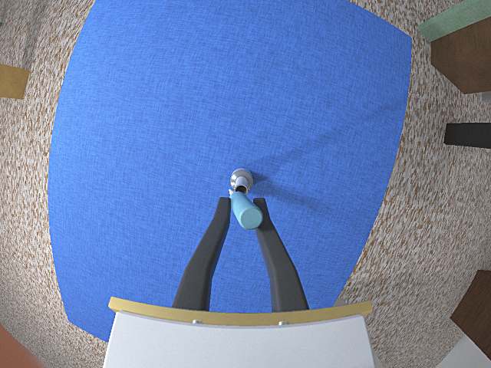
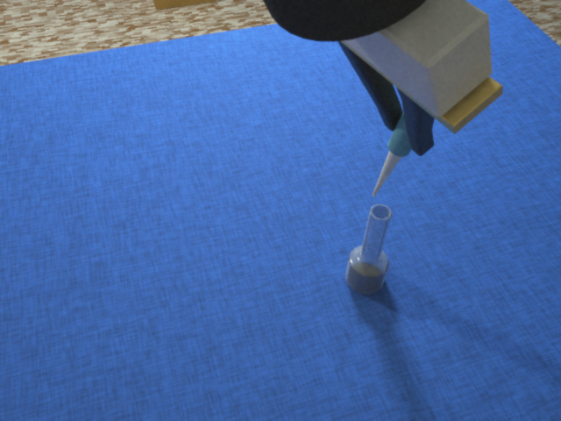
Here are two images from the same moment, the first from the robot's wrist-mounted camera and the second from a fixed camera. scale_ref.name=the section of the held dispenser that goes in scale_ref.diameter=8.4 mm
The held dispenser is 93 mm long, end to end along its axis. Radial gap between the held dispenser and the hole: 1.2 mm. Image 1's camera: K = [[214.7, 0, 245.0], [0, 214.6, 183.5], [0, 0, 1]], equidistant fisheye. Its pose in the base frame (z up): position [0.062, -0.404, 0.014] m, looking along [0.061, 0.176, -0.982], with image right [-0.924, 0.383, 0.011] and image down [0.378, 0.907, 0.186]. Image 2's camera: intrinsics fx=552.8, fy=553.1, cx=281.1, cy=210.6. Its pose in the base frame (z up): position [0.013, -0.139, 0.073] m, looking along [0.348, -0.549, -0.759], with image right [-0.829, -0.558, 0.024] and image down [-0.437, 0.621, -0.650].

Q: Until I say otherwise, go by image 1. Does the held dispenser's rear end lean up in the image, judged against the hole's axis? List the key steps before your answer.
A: Leading end at (229, 189)
50 mm back along its center line: (238, 201)
If it were straight, that would be at (225, 204)
The difference has a component of 3.2 px up in the image
At about 1.34 px/mm, that's 3.2 / 1.34 = 2.4 mm
Its rear end leans asin(2.4 / 50) = 3° that way, so its leading end points down in the image
So: Yes

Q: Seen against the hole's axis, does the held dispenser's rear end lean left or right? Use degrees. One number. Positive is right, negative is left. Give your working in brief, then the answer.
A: Leading end at (229, 189)
50 mm back along its center line: (238, 201)
If it were straight, that would be at (225, 204)
The difference has a component of 12.5 px right
At about 1.4 px/mm, that's 12.5 / 1.4 = 8.9 mm
Its rear end leans asin(8.9 / 50) = 10° that way, so its leading end points left
So: 10

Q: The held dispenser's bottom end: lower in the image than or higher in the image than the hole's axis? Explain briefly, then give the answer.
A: Leading end at (229, 189), hole at (241, 190)
Gap along the axis ≈ 4.1 mm
Pushed straight in, it lands at (230, 188)
Its miss has a component of 2.1 px up in the image
Scale that way ≈ 1.02 px/mm
Offset = 2.1 / 1.02 = 2.1 mm
So: Higher
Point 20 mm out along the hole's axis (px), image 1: (240, 195)
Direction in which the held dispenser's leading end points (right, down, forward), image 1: [-0.19, -0.14, 0.97]
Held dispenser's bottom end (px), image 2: (373, 195)
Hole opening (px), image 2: (380, 211)
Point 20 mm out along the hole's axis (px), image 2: (386, 190)
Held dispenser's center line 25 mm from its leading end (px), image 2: (386, 171)
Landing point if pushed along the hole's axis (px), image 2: (372, 199)

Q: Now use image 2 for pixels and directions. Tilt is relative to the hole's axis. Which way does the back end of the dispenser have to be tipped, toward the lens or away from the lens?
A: Away from the lens
